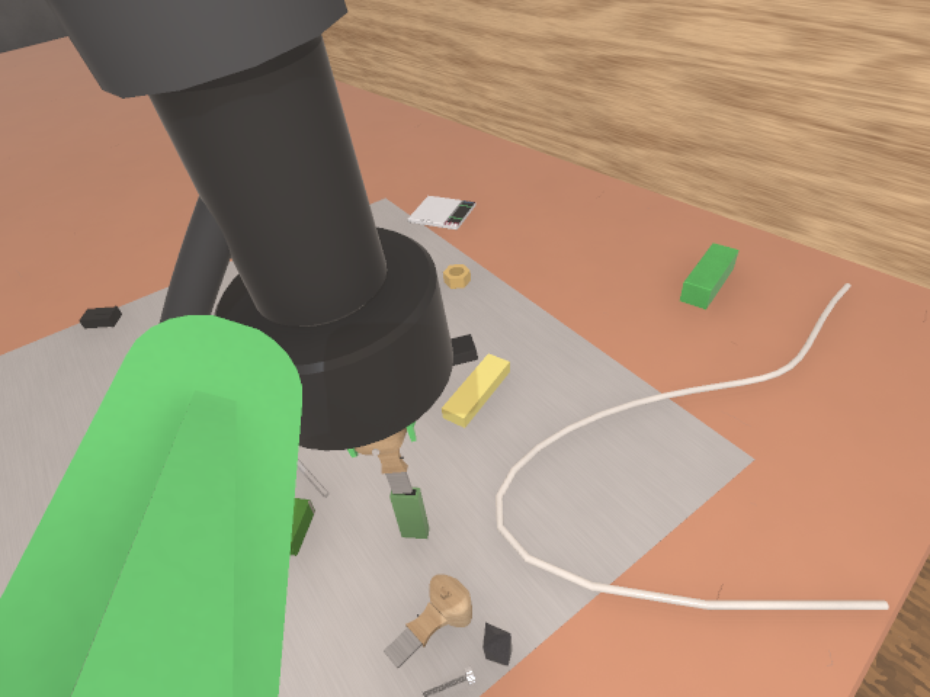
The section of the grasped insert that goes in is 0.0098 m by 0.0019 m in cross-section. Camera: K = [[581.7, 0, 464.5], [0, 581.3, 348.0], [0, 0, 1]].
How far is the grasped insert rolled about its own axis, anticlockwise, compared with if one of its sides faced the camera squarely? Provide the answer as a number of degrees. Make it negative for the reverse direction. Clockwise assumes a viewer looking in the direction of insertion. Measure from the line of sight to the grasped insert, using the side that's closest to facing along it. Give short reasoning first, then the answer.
Across its lower end, its midline runs from (393, 492) to (412, 491)
Square to the camera, that would run from (393, 495) to (411, 488)
So it's rolled about 26° clockwise
So: -26

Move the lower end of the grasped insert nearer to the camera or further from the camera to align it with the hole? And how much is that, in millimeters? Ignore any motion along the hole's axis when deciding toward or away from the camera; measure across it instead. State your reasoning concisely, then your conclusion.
Lower end at (402, 491), hole at (404, 491)
Gap along the axis ≈ 3.3 mm
Pushed straight in, it lands at (403, 495)
Its miss has a component of 3.4 px nearer to the camera
Scale that way ≈ 1.72 px/mm
Offset = 3.4 / 1.72 = 2.0 mm
So: 2.0 mm further

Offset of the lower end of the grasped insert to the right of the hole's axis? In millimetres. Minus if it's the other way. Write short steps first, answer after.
Lower end at (402, 491), hole at (404, 491)
Gap along the axis ≈ 3.3 mm
Pushed straight in, it lands at (403, 495)
Its miss has a component of 1.8 px to the left
Scale that way ≈ 2.07 px/mm
Offset = 1.8 / 2.07 = 0.9 mm
So: -0.9

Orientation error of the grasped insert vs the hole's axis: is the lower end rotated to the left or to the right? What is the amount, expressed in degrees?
4° right

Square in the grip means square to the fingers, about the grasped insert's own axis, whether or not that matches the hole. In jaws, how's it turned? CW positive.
+18°

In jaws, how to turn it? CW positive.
-18°

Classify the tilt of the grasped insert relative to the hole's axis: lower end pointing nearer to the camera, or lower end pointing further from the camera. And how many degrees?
16° nearer

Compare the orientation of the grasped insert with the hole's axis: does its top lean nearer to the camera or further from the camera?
Further

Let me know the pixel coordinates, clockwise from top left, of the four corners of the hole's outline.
(394, 488), (416, 489), (415, 495), (392, 494)

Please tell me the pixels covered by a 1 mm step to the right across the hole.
2.1

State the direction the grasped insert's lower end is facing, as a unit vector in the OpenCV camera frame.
[0.22, 0.86, 0.47]

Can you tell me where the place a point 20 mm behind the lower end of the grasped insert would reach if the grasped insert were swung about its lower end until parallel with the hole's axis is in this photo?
(396, 467)
